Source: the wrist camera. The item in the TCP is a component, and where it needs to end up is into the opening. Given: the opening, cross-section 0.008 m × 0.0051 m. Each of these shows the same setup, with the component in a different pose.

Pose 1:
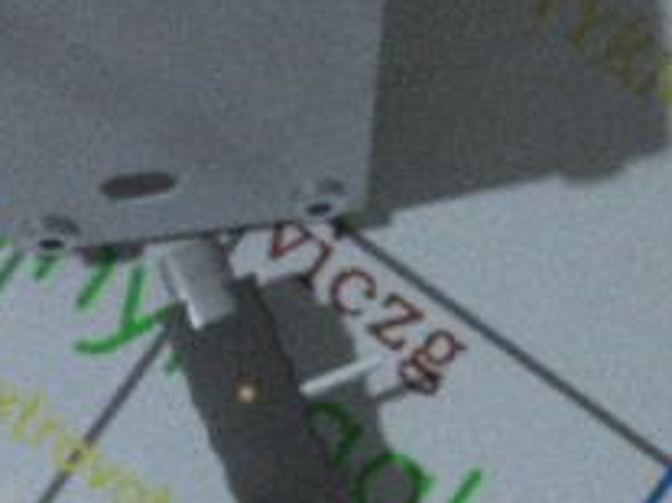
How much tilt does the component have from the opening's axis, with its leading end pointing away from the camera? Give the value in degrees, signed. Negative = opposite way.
-3

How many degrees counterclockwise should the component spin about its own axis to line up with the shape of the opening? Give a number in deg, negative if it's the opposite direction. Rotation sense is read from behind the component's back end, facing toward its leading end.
0

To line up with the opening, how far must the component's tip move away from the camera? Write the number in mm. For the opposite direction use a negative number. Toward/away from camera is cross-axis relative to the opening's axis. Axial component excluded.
-0.5

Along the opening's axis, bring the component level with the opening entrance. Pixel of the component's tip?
[179, 188]

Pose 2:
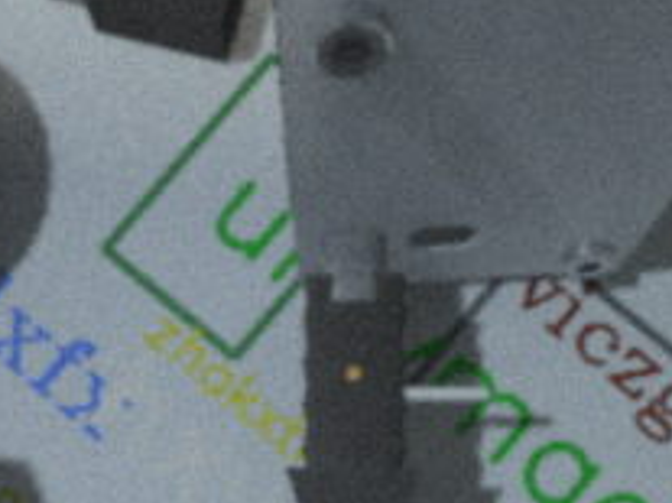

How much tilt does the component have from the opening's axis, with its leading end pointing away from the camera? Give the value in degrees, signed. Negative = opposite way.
1

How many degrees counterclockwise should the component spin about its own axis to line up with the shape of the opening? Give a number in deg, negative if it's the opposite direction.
-2

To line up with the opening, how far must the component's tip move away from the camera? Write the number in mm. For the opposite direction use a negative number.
3.0

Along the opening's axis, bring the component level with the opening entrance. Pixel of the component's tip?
[354, 235]

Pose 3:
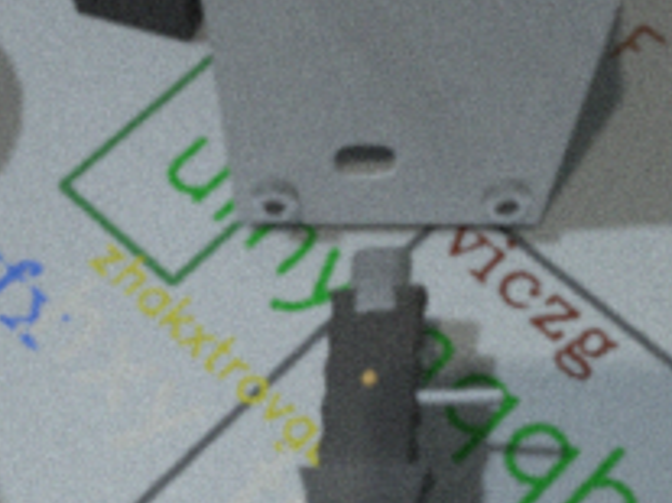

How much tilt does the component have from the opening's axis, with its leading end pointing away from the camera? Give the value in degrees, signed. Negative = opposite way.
-3

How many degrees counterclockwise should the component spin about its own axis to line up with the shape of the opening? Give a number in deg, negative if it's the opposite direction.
-13

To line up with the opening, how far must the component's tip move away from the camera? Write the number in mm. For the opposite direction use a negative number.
0.7

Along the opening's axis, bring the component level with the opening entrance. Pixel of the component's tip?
[380, 157]

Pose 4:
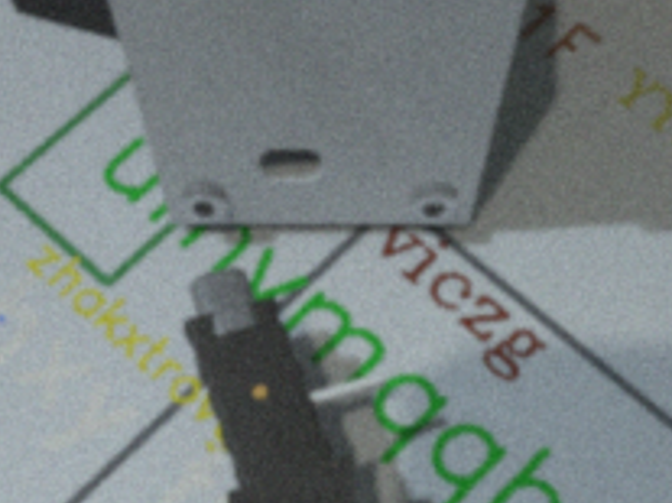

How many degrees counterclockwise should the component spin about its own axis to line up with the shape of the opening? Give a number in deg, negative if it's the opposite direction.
5

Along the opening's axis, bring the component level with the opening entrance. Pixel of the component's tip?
[221, 161]

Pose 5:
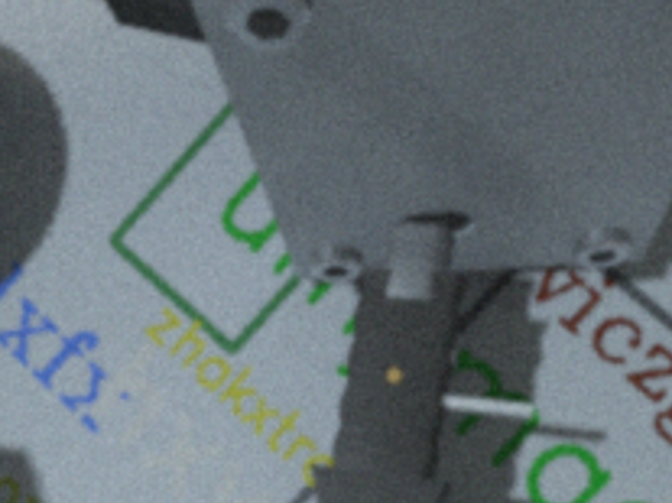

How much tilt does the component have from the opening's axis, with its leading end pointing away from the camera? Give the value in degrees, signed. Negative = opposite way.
-4

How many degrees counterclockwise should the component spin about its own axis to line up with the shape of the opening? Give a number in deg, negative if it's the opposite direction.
-5

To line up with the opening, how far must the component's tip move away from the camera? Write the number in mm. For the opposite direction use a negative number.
0.2

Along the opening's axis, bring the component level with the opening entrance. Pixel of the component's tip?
[421, 225]

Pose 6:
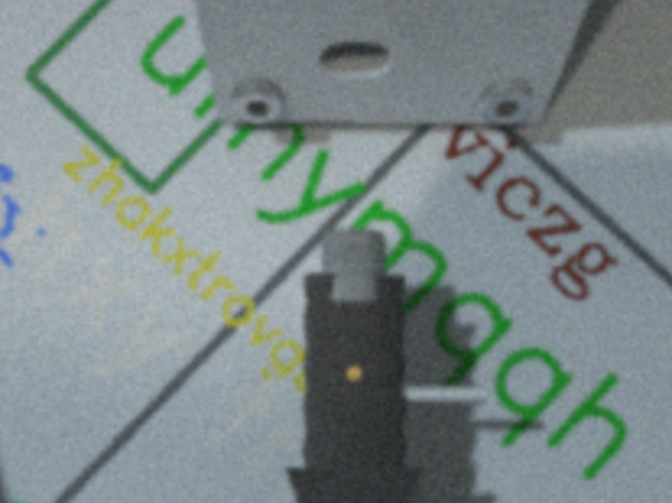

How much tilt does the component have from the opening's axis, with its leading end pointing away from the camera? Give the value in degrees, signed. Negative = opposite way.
0

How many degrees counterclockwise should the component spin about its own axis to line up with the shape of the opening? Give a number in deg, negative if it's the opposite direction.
0

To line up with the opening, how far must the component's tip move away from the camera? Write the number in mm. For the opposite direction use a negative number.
0.0

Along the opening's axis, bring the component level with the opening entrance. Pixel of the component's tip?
[354, 60]

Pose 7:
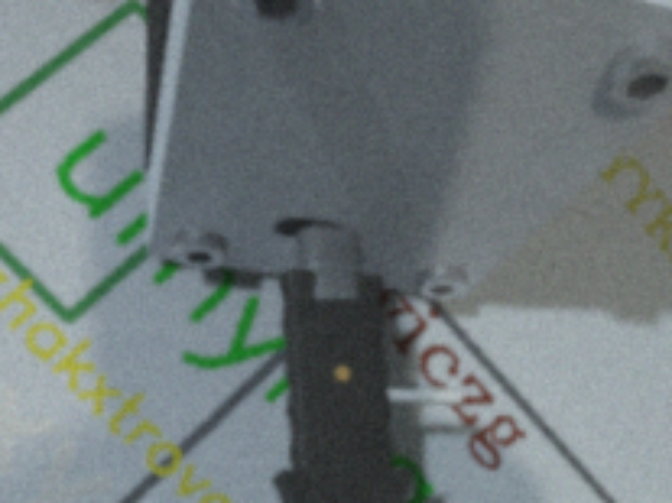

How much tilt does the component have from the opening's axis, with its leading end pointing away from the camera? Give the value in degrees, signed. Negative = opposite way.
-1

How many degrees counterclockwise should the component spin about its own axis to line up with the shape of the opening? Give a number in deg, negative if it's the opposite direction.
0

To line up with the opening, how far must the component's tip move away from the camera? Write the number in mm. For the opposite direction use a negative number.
-0.1

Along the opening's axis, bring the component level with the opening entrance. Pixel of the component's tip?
[328, 232]

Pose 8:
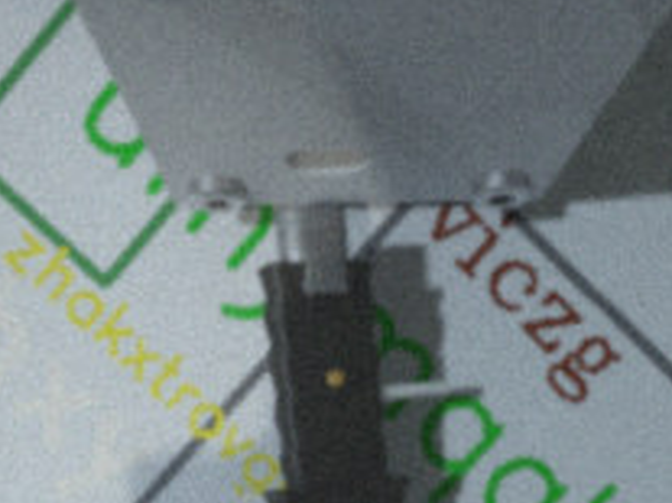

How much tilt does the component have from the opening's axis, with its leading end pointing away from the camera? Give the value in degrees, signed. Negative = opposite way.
-5

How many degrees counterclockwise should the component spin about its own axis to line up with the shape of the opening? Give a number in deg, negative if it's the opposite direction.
26

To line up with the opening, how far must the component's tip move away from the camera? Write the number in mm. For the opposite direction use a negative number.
0.8

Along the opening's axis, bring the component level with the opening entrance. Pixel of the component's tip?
[309, 159]
